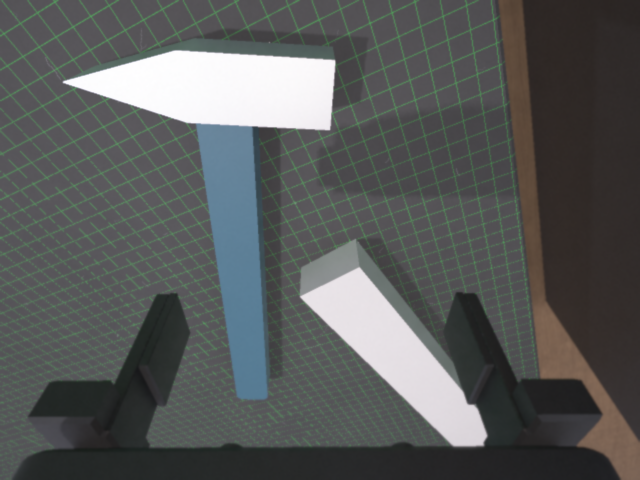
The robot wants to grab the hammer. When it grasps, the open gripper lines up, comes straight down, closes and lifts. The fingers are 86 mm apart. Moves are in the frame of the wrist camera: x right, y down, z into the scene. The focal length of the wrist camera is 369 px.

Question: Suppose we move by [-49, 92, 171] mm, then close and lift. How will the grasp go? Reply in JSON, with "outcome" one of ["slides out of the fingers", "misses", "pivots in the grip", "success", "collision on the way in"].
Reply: {"outcome": "pivots in the grip"}
